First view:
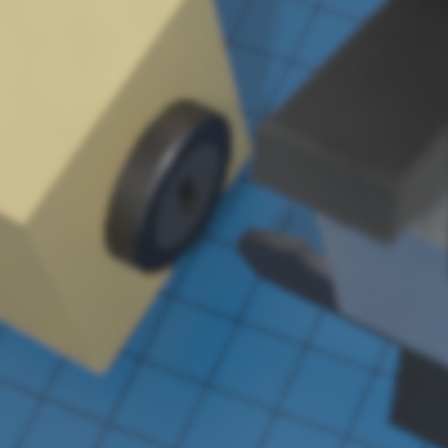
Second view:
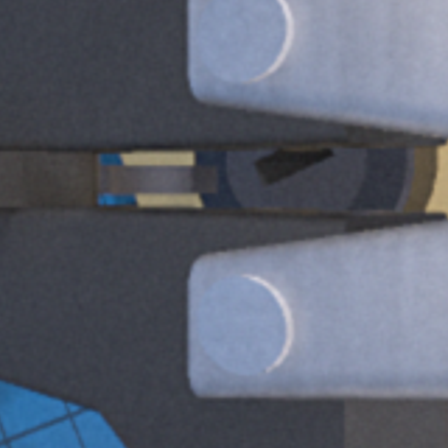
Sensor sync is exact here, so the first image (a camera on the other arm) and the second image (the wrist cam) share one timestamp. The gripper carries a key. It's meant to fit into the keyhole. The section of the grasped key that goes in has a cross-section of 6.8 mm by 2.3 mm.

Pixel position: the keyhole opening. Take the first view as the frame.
(187, 196)
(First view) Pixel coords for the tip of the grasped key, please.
(242, 238)
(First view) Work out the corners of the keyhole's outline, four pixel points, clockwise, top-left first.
(188, 172), (198, 201), (186, 219), (176, 190)
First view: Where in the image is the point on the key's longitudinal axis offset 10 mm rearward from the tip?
(318, 276)
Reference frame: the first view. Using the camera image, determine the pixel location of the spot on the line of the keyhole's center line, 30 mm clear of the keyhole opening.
(423, 310)
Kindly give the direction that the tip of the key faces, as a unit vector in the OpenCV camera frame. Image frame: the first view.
[-0.87, -0.38, 0.32]
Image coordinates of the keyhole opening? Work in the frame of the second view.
(292, 159)
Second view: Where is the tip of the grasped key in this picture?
(206, 179)
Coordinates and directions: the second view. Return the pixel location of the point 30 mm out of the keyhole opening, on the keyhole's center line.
(68, 153)
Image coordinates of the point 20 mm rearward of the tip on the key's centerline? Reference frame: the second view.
(53, 179)
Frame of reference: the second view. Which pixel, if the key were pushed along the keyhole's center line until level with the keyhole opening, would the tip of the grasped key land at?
(247, 180)
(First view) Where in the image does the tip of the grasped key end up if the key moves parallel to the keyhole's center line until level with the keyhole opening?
(193, 215)
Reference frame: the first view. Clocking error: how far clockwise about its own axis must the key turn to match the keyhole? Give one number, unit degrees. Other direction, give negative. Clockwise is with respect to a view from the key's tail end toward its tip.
-23
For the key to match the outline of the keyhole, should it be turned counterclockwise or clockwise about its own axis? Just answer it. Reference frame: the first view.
counterclockwise
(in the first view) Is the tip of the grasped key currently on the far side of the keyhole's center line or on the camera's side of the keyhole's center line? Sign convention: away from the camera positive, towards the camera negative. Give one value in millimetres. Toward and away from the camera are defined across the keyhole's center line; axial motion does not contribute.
+4.4
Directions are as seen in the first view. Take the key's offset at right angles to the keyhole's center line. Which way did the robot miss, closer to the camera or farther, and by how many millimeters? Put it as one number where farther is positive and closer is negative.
+4.4 mm
